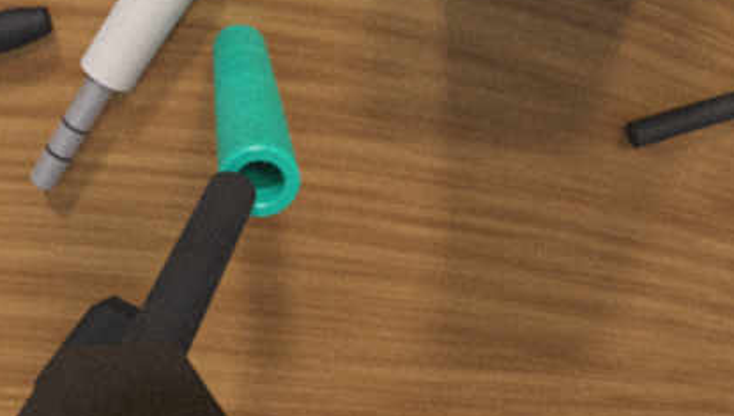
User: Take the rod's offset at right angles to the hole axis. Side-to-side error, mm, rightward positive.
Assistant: -3 mm
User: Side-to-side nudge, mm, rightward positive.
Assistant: 3 mm
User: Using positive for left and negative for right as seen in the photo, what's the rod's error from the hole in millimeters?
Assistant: +3 mm
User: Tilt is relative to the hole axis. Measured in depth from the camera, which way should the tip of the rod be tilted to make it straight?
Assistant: Away from the camera
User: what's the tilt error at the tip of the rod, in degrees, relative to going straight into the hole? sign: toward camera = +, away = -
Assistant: +5.9°
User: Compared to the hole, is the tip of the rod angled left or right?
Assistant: Right.
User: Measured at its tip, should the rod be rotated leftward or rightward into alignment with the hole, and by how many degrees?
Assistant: Leftward, 19.2°
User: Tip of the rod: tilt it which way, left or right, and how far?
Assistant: 19.2° to the left
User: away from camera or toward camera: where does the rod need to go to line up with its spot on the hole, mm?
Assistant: away from camera, 1 mm
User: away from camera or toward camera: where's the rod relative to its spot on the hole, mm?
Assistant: toward camera, 1 mm
